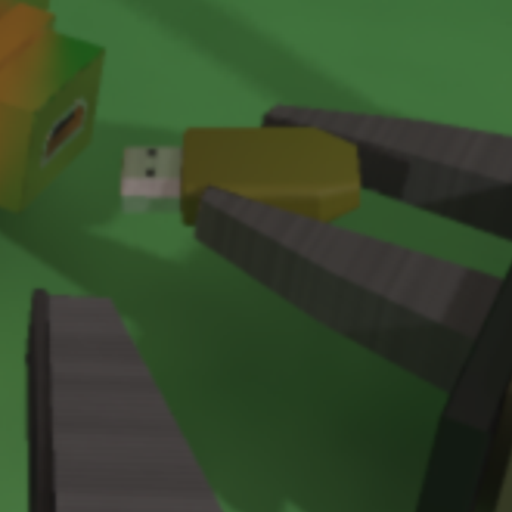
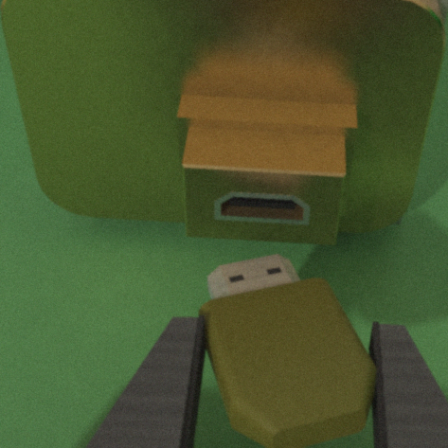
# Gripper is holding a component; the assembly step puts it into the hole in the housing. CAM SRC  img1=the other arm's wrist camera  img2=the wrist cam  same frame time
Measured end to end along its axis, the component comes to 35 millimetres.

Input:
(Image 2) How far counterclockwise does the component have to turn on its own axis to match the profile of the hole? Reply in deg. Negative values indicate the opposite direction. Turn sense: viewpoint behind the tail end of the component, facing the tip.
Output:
-2
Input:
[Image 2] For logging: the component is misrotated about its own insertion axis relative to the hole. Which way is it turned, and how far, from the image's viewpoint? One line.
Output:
counterclockwise 2 degrees
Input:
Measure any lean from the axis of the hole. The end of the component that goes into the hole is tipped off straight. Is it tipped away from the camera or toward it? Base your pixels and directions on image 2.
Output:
away
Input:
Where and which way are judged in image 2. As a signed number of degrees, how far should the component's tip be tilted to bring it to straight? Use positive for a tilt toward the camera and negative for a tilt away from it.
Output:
+12°
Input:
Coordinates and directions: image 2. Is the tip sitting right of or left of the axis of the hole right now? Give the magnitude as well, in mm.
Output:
Left, 1 mm
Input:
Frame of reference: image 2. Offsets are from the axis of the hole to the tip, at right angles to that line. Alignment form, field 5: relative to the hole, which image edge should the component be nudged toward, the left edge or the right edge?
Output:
Right edge
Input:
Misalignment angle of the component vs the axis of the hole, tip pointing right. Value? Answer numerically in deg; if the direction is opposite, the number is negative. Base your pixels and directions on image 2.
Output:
-18
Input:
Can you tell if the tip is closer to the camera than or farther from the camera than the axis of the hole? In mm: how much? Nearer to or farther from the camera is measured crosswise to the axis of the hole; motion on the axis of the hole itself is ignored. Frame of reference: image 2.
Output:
Farther, 4 mm
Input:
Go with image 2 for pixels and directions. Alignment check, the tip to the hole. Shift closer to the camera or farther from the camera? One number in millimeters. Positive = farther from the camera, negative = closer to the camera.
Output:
-4
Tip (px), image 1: (123, 175)
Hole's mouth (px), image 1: (65, 129)
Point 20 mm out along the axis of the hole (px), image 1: (186, 170)
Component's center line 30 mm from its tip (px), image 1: (325, 175)
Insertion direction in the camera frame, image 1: [-0.88, -0.28, 0.40]
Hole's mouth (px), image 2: (262, 208)
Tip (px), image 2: (248, 269)
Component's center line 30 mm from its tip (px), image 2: (308, 404)
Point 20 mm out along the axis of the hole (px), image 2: (255, 300)
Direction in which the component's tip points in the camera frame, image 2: [-0.30, -0.52, 0.80]
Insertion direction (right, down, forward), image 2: [0.03, -0.69, 0.73]
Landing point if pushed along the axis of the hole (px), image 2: (252, 222)
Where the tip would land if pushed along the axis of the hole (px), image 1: (57, 153)
